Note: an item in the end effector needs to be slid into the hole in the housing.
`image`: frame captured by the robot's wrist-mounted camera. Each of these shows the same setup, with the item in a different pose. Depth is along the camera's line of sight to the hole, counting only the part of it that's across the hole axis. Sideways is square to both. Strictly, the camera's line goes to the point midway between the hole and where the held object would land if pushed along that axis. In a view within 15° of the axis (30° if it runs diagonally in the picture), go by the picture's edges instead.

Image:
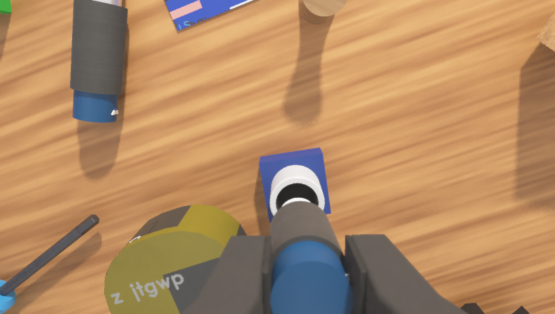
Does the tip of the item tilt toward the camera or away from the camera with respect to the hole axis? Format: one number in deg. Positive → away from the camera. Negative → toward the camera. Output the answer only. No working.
6
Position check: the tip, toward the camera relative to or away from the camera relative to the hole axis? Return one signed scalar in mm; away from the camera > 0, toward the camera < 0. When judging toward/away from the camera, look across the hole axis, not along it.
2.0

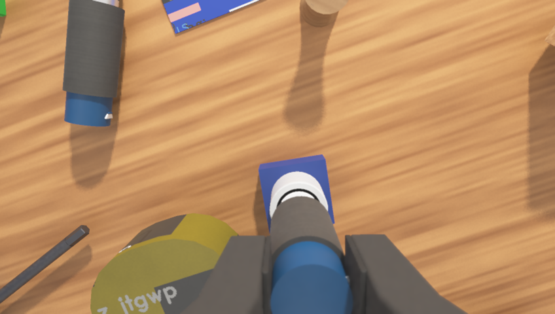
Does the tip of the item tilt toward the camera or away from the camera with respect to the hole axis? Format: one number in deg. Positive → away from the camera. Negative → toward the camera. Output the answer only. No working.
0
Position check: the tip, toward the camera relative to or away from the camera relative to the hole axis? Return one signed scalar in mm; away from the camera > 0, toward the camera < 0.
0.0

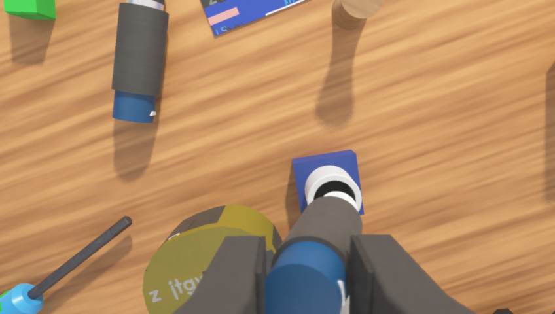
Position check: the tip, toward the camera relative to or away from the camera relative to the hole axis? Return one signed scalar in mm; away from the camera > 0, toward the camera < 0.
-0.4

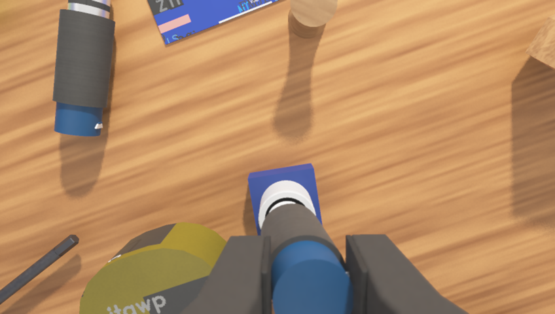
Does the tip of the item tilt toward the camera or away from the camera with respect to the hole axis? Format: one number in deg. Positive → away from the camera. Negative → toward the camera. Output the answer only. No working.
3

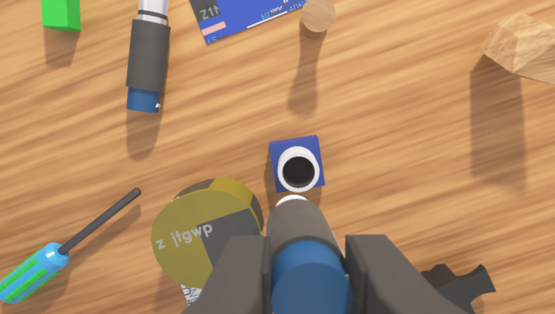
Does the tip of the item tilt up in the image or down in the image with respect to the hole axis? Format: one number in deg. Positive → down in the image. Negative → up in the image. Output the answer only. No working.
2
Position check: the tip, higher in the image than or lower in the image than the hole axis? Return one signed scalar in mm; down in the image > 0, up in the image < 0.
3.8
